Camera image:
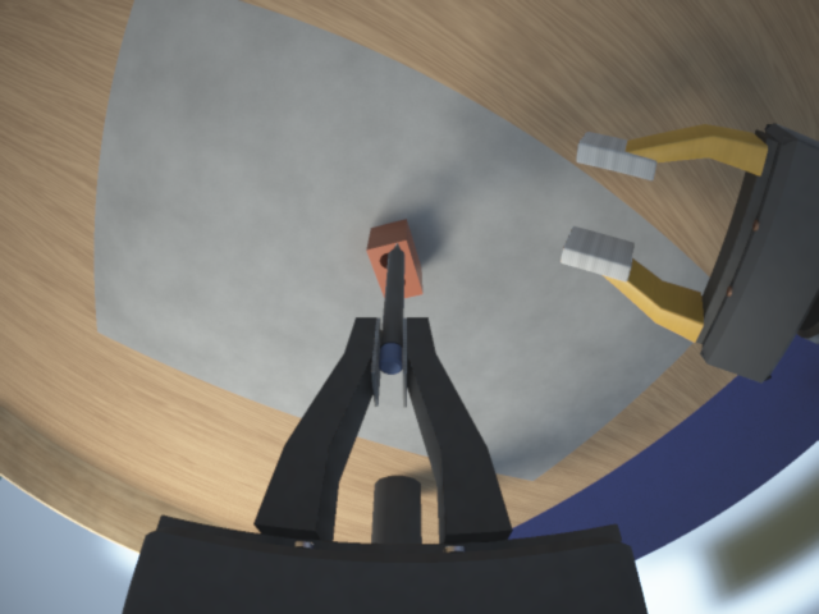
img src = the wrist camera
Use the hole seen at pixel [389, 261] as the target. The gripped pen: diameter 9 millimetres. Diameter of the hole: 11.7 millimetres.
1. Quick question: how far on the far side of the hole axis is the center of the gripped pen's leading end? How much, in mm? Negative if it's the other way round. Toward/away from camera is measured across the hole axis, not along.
-16.3
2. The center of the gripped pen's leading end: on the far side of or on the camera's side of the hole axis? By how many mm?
16.3 mm to the camera's side
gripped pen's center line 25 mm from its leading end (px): [396, 265]
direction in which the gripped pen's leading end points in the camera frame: [0.00, -0.59, 0.81]
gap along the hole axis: 7.8 mm
